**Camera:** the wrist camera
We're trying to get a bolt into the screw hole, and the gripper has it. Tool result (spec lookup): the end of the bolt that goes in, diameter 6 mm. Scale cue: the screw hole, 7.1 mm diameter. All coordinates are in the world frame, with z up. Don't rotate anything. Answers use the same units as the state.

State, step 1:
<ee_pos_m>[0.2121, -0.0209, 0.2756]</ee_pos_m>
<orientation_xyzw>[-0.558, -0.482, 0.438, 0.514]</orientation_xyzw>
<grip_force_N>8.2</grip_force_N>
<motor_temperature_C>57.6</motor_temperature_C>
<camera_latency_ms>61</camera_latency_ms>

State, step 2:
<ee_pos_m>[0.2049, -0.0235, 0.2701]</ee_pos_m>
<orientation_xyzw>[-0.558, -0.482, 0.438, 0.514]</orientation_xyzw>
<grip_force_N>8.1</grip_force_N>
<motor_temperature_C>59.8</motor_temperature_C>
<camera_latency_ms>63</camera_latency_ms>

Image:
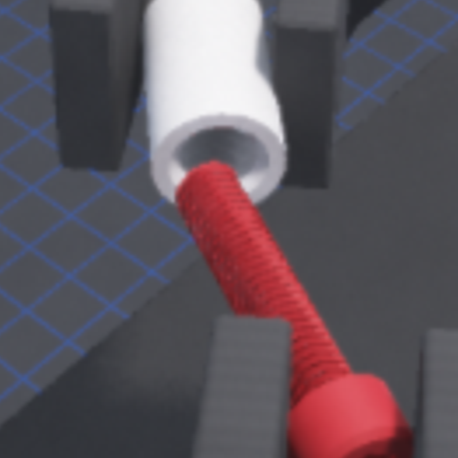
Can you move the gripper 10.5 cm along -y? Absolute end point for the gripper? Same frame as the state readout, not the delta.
[0.2049, -0.1285, 0.2701]
